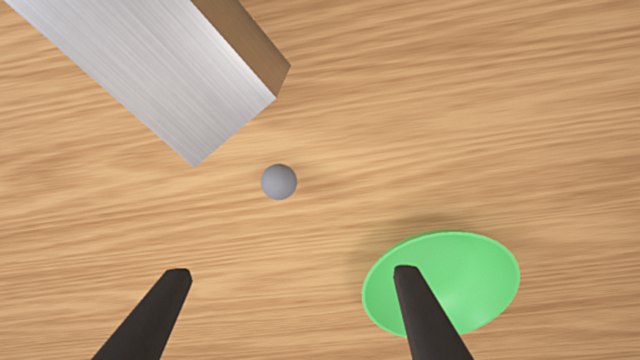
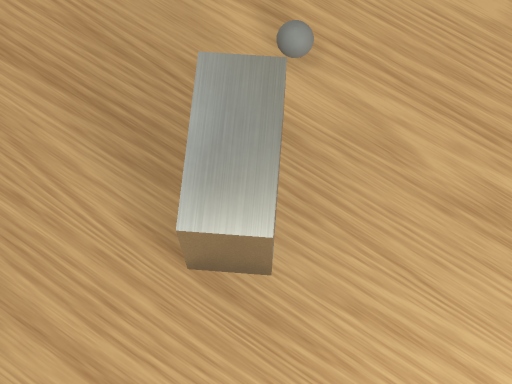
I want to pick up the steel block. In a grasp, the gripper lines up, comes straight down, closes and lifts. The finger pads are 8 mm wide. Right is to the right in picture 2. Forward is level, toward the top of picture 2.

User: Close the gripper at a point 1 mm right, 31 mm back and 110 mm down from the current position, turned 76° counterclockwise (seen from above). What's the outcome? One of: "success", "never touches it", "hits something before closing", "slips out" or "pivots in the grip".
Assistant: slips out
